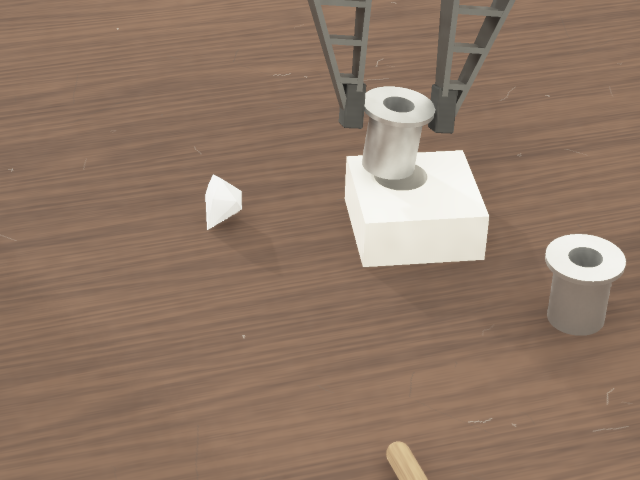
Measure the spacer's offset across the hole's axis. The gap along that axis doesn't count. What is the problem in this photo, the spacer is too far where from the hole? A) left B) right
A
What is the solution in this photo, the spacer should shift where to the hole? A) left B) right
B
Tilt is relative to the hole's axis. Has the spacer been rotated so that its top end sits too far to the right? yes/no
yes
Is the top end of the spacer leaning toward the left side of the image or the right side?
Right side
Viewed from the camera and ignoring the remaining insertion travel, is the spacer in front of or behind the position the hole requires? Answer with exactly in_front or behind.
behind
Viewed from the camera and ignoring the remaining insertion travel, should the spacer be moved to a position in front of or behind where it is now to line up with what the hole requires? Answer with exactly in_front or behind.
in_front
